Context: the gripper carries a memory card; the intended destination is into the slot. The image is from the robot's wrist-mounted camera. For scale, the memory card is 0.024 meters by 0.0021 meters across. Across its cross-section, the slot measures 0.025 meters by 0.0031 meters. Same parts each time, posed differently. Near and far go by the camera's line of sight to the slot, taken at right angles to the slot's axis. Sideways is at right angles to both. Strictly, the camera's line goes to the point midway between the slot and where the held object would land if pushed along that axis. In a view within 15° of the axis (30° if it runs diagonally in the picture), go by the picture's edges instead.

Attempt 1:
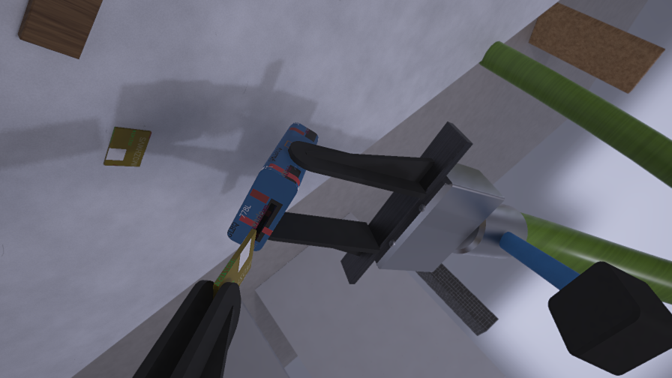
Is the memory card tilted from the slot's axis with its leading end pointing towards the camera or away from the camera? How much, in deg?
5° towards
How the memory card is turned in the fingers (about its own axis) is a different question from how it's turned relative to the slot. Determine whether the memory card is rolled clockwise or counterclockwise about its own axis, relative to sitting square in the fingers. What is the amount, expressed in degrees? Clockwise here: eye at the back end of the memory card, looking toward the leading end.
14° clockwise
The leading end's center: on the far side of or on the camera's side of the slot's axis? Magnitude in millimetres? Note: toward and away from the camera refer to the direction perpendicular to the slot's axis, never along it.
2.5 mm to the far side
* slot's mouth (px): (263, 222)

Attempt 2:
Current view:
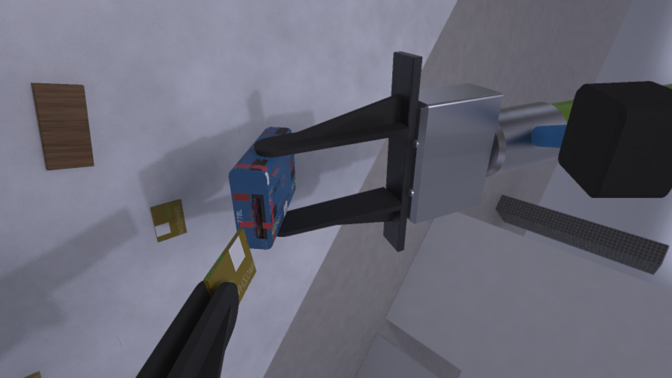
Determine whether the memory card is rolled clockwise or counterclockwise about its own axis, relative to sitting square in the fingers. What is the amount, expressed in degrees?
8° counterclockwise
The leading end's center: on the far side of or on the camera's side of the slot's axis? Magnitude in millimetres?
2.3 mm to the camera's side
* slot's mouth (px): (259, 219)
